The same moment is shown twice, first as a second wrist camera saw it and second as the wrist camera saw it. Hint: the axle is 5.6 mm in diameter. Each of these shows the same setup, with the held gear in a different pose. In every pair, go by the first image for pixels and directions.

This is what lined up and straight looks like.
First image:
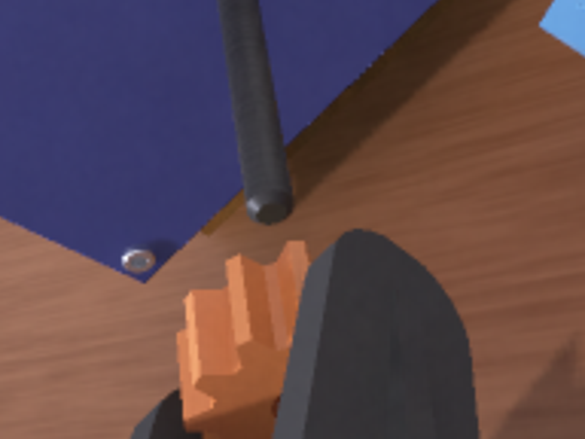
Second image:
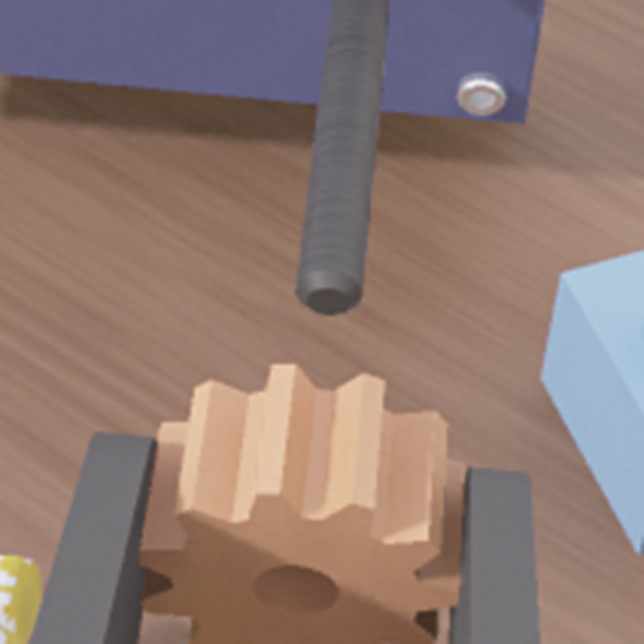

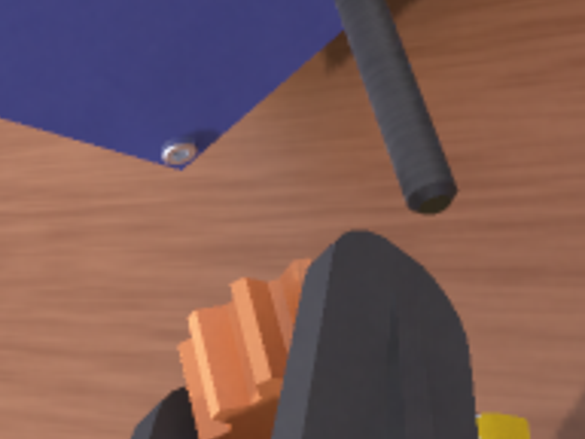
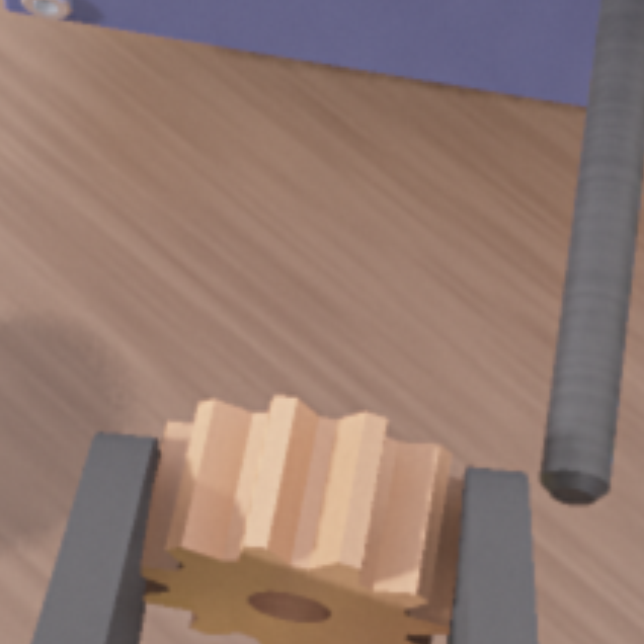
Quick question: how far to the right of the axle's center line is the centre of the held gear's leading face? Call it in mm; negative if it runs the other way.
-18

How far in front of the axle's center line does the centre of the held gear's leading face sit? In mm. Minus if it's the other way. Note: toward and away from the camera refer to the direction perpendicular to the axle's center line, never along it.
-9

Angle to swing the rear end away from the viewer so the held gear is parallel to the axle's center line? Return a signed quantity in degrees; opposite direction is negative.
0

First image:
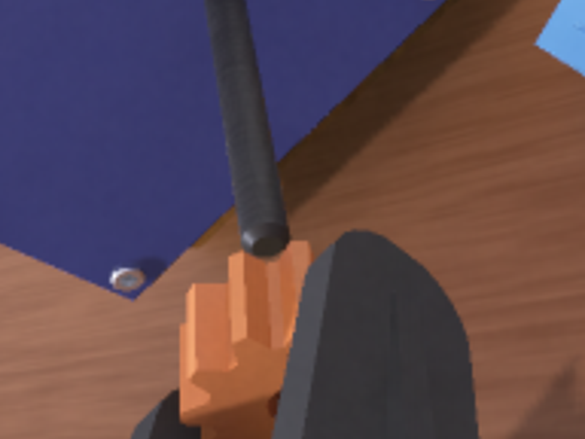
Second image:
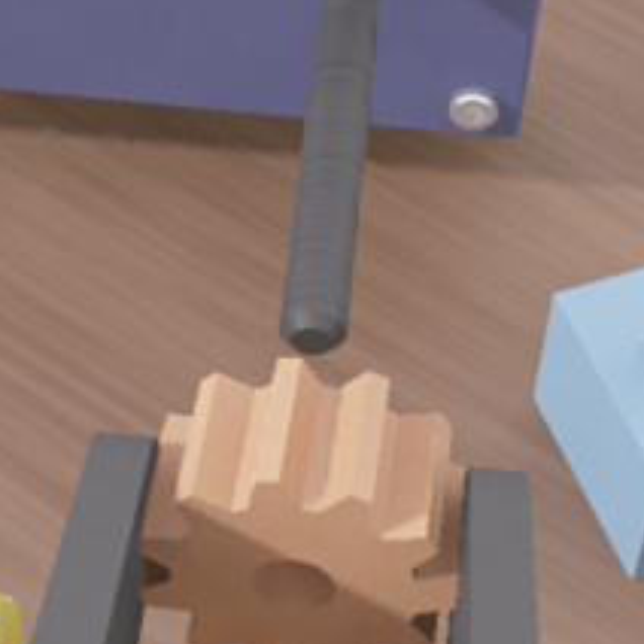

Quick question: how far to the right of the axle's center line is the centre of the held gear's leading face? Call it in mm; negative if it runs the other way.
1

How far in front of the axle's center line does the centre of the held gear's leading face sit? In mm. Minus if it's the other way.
1

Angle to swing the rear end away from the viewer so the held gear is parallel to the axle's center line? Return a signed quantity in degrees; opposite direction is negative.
1
